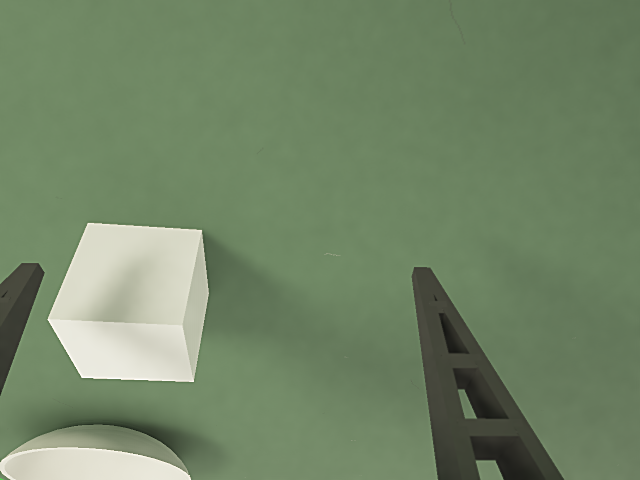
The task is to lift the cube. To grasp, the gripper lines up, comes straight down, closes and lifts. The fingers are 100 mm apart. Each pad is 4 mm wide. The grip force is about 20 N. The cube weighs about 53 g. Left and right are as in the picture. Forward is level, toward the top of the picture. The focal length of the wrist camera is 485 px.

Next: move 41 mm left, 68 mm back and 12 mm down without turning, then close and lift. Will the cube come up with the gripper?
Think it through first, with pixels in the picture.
Open fingertips: (23, 352) and (280, 353)
Their height above the table: 24 mm
Way in: clear.
Between the pads: nothing. They close 5 mm to the side of it.
Answer: No.
